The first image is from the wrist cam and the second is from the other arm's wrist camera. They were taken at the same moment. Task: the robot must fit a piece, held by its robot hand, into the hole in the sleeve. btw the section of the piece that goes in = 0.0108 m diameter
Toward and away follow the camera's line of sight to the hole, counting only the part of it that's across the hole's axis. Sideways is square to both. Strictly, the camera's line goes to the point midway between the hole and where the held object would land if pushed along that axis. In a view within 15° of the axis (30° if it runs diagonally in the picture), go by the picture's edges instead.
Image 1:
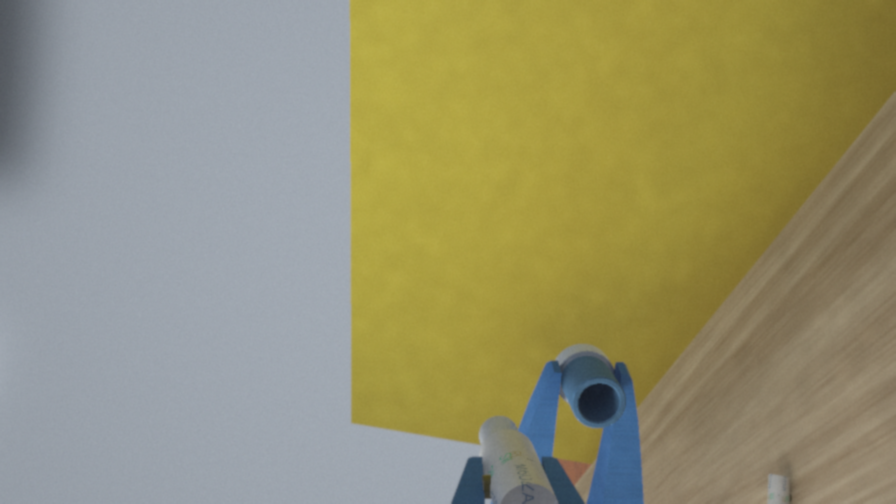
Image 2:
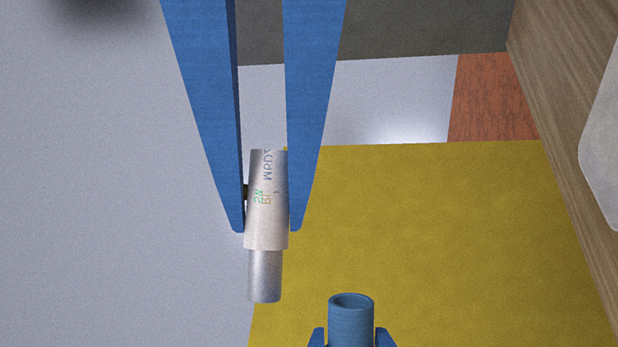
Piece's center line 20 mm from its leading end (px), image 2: (266, 234)
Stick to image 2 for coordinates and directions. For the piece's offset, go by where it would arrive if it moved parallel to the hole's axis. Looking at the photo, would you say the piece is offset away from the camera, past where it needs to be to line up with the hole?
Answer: No
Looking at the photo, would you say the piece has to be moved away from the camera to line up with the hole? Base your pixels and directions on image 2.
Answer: Yes
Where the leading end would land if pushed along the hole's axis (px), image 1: (497, 428)
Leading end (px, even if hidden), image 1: (498, 434)
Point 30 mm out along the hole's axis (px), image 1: (629, 456)
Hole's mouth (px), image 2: (350, 300)
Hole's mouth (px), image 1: (599, 403)
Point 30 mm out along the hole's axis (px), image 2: (351, 211)
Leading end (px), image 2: (263, 298)
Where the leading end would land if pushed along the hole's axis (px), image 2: (263, 310)
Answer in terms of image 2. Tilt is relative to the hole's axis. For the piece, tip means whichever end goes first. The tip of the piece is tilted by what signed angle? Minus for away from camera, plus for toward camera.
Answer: +7°
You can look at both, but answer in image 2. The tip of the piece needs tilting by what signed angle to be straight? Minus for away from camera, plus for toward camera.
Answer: -7°
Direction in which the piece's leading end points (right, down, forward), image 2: [-0.04, 1.00, -0.03]
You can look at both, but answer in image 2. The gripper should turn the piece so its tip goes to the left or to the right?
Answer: So the tip goes to the right.
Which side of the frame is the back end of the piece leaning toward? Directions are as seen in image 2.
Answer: Right
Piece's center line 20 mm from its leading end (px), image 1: (509, 462)
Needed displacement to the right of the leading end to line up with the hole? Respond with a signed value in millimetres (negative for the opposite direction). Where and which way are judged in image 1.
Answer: 29.0
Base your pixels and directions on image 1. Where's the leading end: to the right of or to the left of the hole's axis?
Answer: Left
